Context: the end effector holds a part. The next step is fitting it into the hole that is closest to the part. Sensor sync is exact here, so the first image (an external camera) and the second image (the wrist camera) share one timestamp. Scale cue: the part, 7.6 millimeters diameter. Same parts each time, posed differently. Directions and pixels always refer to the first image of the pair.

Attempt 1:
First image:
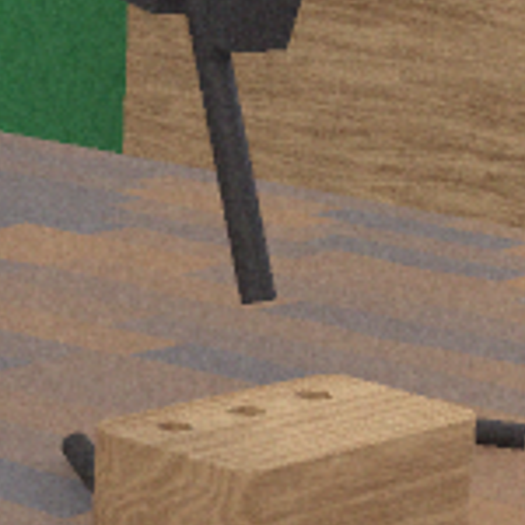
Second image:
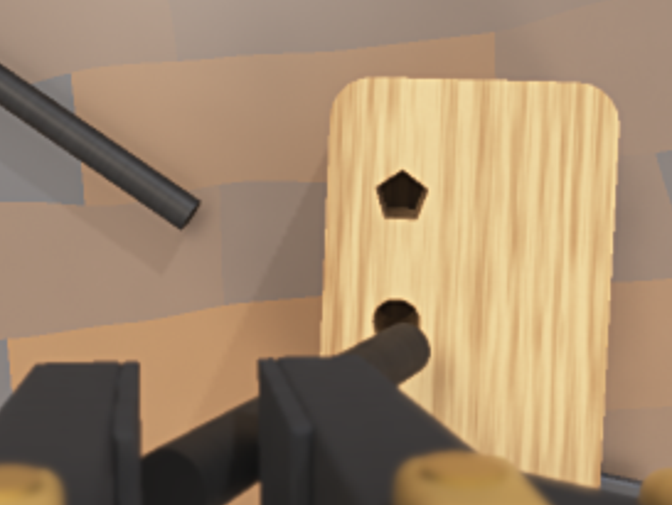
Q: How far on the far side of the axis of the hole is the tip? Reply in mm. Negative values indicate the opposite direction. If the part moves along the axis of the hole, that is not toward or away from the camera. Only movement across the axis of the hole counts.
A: -1

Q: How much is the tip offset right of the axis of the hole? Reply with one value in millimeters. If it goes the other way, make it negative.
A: 1
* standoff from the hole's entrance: 24 mm

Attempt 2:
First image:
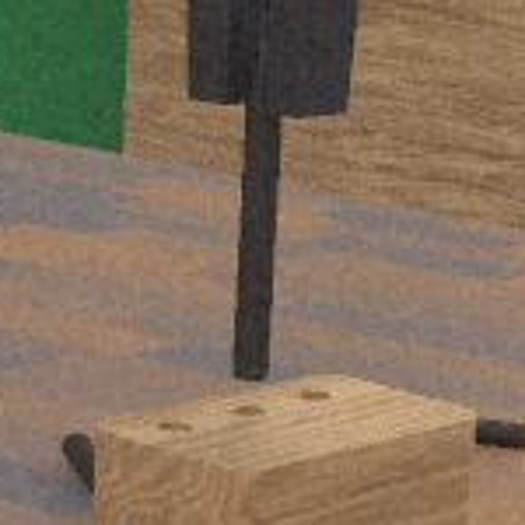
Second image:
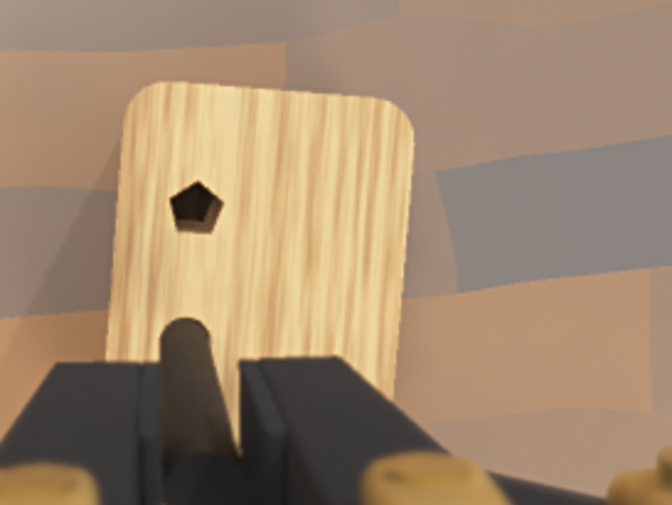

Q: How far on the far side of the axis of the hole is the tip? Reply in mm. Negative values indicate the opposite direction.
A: 1

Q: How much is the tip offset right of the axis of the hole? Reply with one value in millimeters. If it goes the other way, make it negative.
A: 0
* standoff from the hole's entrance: 7 mm

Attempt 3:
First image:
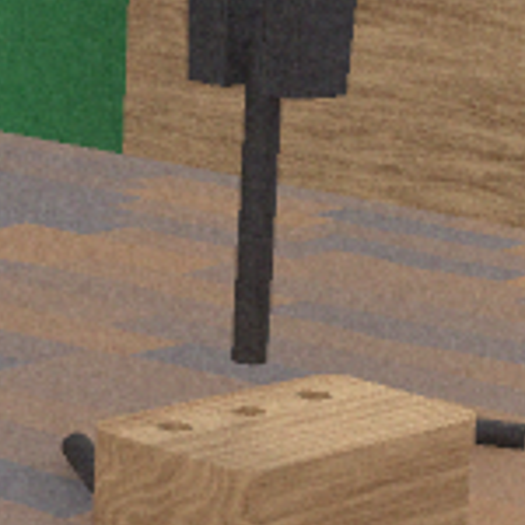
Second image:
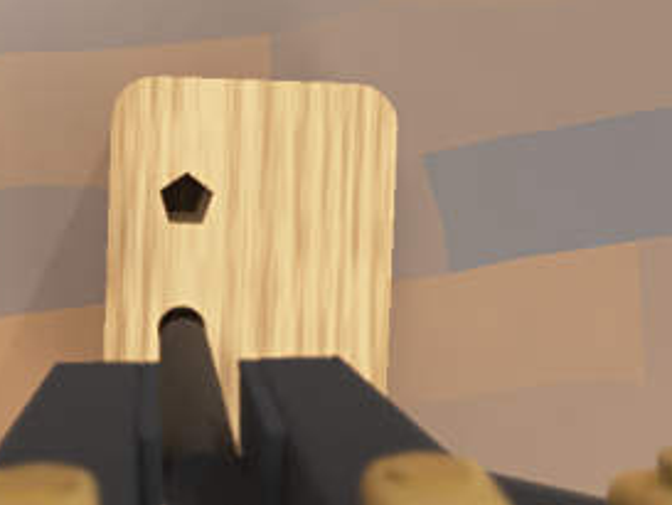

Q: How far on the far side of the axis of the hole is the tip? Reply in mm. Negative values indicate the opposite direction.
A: 0

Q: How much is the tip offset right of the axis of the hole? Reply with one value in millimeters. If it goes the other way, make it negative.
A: 0
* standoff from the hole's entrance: 11 mm
